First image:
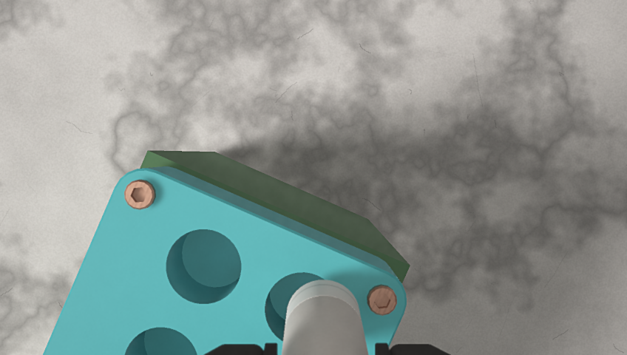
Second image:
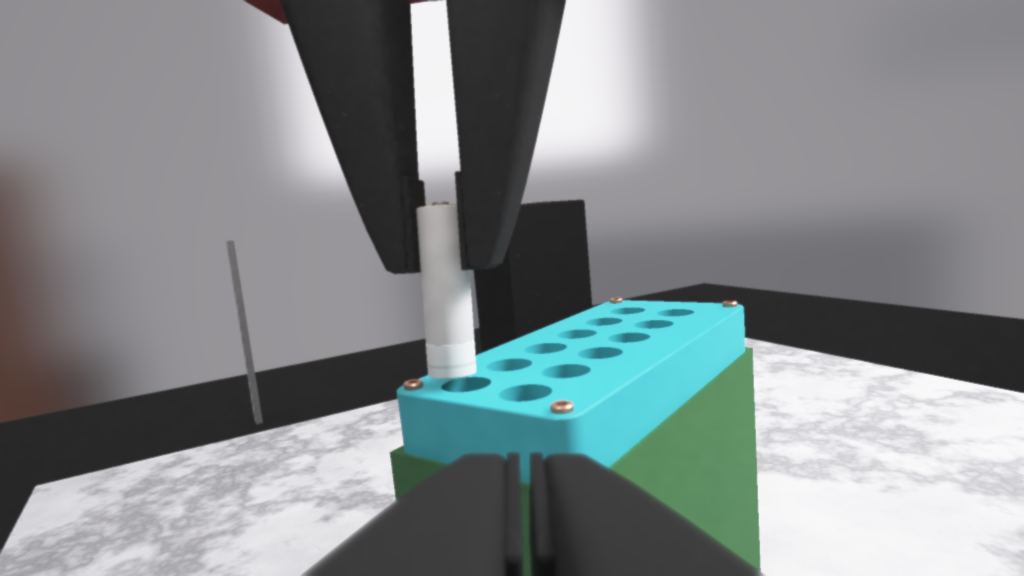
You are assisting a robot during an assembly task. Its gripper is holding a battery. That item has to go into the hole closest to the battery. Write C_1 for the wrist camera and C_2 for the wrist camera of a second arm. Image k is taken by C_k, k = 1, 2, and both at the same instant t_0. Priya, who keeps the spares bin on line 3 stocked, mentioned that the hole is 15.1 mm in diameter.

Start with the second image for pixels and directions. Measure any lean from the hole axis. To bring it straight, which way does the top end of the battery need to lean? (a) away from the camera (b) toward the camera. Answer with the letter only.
b

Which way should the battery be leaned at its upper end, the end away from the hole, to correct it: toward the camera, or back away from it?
Toward the camera

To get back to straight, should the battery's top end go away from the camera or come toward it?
Toward

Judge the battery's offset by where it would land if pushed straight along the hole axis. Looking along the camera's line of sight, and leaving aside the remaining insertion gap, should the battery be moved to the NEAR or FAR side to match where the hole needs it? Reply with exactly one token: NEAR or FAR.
NEAR

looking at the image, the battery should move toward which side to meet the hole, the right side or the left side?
the right side

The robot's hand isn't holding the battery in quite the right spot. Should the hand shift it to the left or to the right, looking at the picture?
It should shift it to the right.

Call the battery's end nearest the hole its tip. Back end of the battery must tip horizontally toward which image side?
Left

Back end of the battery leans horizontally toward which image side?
Right

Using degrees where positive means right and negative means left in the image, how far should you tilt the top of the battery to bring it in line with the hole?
-2°
